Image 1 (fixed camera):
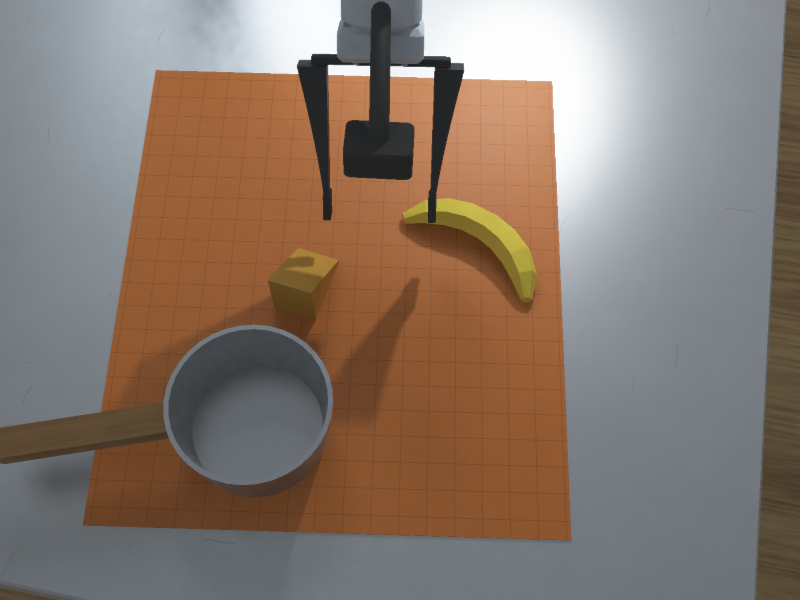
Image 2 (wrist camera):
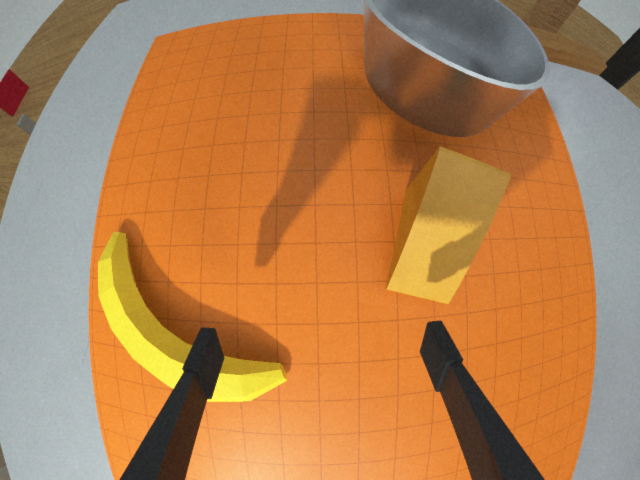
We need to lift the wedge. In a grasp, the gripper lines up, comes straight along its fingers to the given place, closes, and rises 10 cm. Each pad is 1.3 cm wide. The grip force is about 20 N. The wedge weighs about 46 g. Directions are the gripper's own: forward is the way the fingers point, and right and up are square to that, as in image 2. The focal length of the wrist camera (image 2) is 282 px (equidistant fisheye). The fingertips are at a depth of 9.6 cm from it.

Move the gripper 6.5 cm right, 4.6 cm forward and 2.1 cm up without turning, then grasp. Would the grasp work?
Yes.

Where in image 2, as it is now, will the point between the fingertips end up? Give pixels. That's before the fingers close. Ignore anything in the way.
(448, 236)

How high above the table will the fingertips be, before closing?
1.2 cm

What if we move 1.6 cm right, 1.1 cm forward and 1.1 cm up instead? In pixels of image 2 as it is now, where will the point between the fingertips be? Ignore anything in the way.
(363, 302)

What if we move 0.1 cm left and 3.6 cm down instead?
(320, 400)

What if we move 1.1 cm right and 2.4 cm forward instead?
(346, 304)
